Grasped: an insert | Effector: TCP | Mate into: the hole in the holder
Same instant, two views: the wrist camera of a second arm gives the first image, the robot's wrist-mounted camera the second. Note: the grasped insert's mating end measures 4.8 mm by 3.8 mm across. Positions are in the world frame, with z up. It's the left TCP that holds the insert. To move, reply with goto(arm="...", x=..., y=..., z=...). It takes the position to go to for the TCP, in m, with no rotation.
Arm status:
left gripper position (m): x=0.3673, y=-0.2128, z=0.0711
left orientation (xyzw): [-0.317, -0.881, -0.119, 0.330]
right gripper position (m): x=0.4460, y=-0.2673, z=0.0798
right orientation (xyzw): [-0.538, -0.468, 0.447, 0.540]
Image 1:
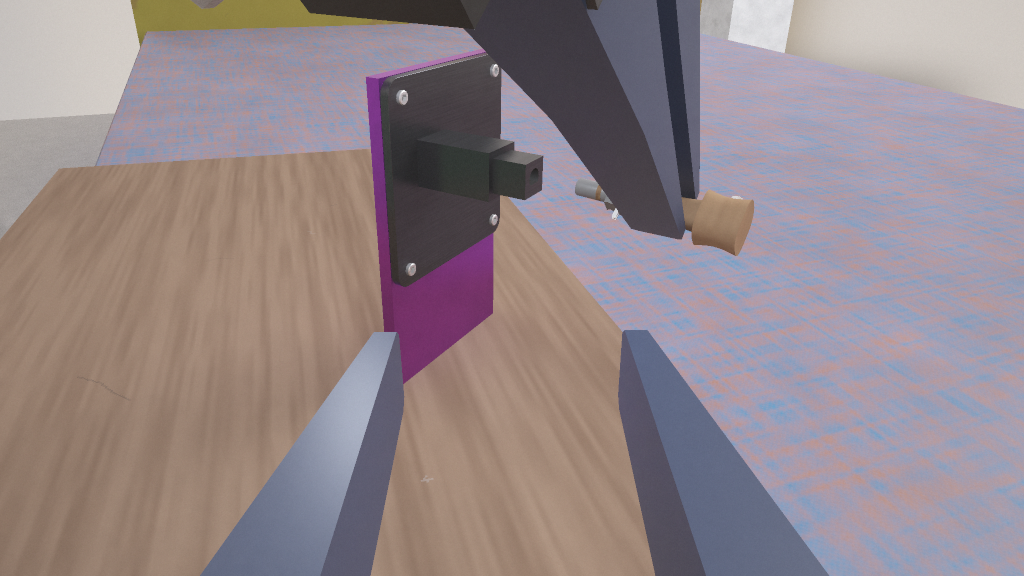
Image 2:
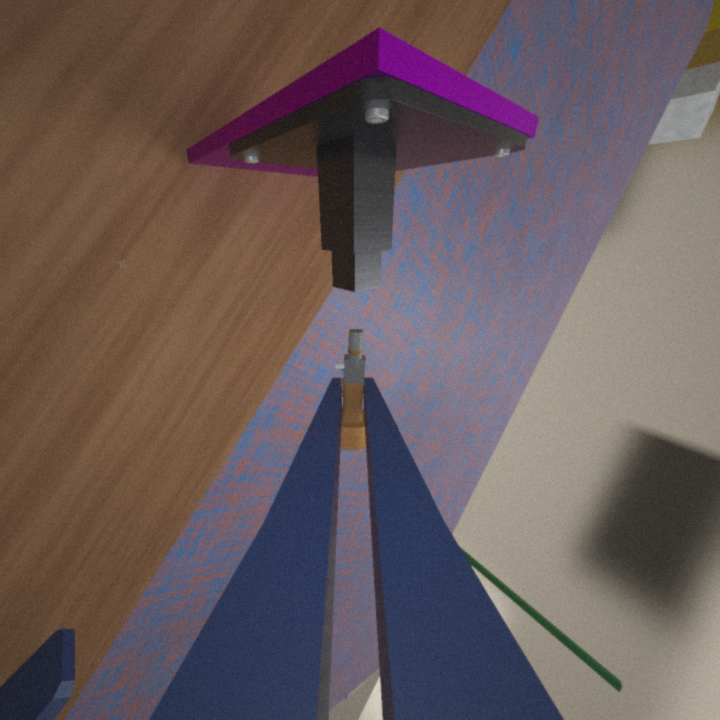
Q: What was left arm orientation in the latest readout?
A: [-0.317, -0.881, -0.119, 0.330]

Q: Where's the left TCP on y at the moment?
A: -0.2128
